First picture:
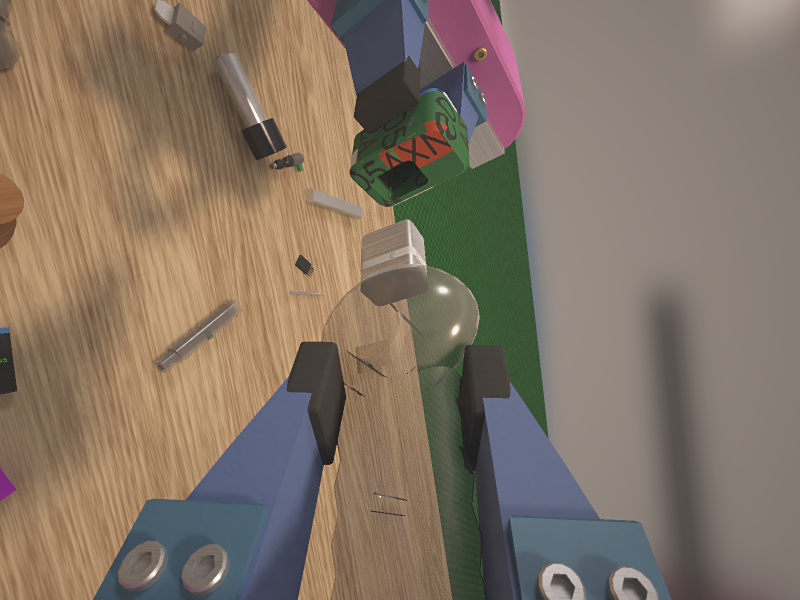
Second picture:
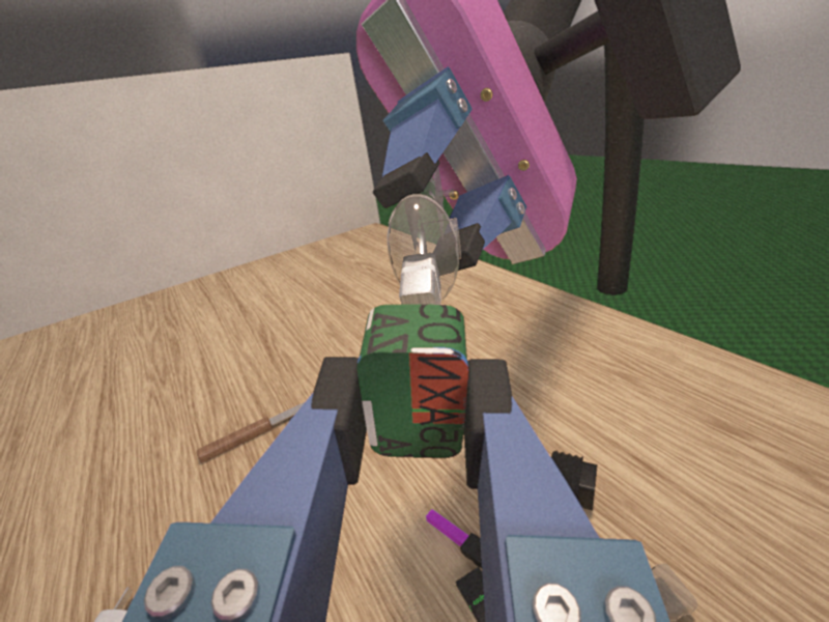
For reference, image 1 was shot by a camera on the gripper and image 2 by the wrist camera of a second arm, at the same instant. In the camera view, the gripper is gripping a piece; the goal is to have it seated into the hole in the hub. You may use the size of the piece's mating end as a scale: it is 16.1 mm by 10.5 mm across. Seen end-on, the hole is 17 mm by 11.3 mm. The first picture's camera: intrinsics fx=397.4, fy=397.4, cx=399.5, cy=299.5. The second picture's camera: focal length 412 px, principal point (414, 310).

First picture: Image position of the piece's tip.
(392, 237)
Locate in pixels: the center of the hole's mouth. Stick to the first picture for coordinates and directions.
(398, 182)
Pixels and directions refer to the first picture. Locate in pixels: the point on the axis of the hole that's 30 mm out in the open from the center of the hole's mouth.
(394, 258)
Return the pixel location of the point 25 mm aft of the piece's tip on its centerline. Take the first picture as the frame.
(395, 311)
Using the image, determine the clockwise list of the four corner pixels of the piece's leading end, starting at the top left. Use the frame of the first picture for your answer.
(360, 236), (408, 217), (423, 239), (378, 255)
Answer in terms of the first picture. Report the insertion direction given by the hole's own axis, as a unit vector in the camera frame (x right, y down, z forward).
[0.04, -0.87, 0.50]
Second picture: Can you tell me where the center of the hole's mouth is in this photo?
(412, 369)
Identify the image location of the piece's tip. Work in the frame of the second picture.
(420, 312)
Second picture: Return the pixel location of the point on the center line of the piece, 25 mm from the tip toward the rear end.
(423, 261)
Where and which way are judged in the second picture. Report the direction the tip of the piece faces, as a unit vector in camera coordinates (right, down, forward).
[-0.05, 0.70, -0.72]
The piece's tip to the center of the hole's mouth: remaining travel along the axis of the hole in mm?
23.4 mm
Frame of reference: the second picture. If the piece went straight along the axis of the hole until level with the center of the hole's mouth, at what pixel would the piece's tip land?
(416, 370)
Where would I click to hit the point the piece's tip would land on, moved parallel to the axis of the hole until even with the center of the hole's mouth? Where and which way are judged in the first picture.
(396, 179)
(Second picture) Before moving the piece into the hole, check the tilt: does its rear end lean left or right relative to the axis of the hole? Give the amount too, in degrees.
Left, 0.4°
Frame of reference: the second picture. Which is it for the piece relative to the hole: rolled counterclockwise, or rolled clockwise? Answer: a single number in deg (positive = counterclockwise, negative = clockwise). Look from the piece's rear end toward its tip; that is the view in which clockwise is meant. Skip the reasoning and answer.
-9.0
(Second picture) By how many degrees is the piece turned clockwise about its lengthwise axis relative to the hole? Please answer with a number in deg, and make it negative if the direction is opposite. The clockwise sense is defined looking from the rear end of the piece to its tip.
9.0
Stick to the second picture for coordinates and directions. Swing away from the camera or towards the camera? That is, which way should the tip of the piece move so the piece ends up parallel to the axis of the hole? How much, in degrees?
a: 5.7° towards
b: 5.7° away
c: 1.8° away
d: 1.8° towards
a
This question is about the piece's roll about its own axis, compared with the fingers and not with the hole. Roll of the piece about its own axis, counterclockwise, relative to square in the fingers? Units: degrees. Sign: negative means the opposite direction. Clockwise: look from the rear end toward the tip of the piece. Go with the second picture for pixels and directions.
24.3
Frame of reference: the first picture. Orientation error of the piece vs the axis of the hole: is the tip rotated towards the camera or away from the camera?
Away
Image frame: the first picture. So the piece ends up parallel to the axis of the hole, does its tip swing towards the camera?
Yes
